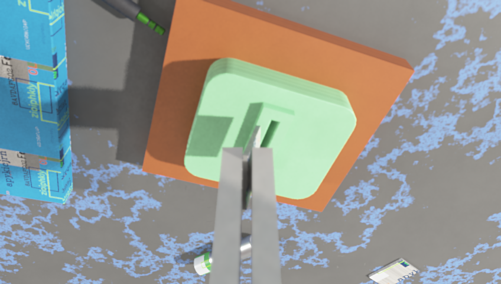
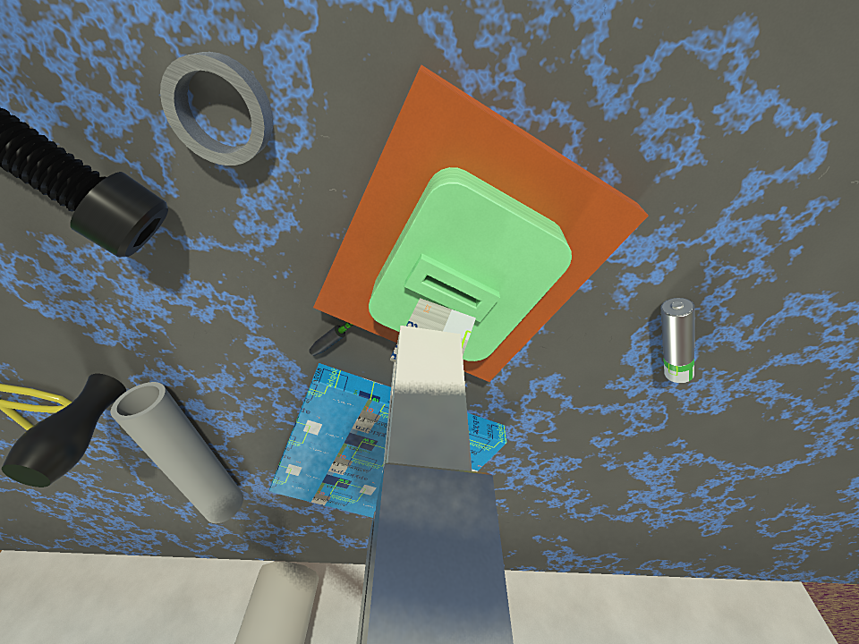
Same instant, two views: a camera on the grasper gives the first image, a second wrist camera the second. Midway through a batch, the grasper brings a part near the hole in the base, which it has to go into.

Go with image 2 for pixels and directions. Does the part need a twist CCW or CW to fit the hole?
It needs an 18° twist CW.

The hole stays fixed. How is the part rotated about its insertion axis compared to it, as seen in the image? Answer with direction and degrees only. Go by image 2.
counterclockwise 18 degrees

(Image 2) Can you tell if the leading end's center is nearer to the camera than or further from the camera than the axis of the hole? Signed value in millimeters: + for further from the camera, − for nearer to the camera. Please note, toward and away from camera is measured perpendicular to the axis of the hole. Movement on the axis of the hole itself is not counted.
3.8

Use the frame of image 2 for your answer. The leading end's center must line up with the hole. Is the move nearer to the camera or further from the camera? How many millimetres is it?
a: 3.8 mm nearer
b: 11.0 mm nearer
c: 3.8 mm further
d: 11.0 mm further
a

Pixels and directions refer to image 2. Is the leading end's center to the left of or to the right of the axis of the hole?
left

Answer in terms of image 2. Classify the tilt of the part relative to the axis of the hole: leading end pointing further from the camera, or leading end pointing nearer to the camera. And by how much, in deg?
nearer, 8 degrees

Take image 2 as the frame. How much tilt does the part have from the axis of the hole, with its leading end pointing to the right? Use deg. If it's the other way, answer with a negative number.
16

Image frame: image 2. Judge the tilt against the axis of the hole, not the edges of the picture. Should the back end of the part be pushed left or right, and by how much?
Right, 16°
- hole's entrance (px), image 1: [265, 142]
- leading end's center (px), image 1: [257, 149]
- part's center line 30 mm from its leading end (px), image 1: [245, 181]
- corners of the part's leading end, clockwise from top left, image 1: [256, 125], [260, 125], [258, 172], [254, 172]
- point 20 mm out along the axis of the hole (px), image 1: [267, 170]
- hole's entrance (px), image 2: [452, 292]
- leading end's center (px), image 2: [447, 309]
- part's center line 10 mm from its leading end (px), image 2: [440, 326]
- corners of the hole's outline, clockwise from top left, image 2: [427, 275], [480, 301], [476, 307], [422, 282]
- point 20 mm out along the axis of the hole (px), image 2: [452, 322]
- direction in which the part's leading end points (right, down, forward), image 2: [0.31, -0.70, 0.64]
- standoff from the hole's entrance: 6.7 mm
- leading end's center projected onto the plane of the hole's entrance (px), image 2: [447, 299]
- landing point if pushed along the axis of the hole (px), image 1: [257, 140]

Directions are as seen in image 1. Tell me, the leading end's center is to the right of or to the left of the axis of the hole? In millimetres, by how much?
left, 4.0 mm

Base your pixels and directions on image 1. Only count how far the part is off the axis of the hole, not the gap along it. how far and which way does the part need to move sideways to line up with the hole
4.0 mm right

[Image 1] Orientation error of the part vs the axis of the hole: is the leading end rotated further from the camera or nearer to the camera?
further

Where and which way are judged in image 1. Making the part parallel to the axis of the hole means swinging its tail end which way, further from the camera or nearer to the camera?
further
